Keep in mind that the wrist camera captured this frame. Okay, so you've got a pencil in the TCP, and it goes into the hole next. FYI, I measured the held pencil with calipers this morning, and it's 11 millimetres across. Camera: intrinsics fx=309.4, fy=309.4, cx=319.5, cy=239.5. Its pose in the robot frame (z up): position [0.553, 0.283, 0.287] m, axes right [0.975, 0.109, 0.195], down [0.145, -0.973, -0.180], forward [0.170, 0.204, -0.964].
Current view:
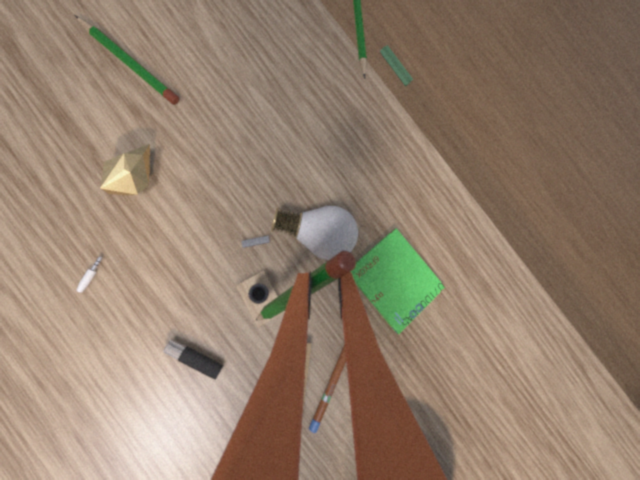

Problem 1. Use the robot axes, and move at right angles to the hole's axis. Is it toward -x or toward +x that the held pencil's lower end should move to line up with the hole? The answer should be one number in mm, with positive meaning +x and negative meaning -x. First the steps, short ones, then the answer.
Move to the right ≈ 1.4 mm, along [0.99, 0.11, 0.00]
Move toward the bottom of the picture ≈ -21.8 mm, along [0.11, -0.99, 0.00]
x: 1.4 × 0.99 + -21.8 × 0.11 = -1.0 mm
So: -1.0
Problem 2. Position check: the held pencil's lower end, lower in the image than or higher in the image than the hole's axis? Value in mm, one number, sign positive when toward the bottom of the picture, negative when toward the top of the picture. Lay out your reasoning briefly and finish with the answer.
Lower end at (256, 320), hole at (258, 293)
Gap along the axis ≈ 18.9 mm
Pushed straight in, it lands at (256, 318)
Its miss has a component of 25.0 px toward the bottom of the picture
Scale that way ≈ 1.15 px/mm
Offset = 25.0 / 1.15 = 21.7 mm
So: 21.7
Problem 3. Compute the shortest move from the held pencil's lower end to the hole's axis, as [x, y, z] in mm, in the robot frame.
[-1.0, 21.8, 0.0]
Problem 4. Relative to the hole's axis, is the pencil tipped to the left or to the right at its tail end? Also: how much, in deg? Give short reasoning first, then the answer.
Lower end at (256, 320)
50 mm back along its center line: (279, 304)
If it were straight, that would be at (255, 325)
The difference has a component of 23.6 px to the right
At about 1.48 px/mm, that's 23.6 / 1.48 = 15.9 mm
Its tail end leans asin(15.9 / 50) = 19° that way, so its lower end points to the left
So: Right, 19 degrees
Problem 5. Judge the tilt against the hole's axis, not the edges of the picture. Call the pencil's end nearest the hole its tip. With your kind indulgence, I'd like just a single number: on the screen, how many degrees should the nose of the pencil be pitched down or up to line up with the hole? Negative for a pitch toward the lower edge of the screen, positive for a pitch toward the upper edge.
+16°
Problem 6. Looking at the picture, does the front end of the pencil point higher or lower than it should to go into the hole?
lower
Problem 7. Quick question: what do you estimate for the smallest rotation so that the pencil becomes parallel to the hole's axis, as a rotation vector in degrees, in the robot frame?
[18, -17, 0]
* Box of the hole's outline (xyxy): [251, 286, 265, 300]
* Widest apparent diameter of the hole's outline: 14 px
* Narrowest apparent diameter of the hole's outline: 13 px
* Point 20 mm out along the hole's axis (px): (258, 293)
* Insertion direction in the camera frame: [-0.20, 0.18, 0.96]
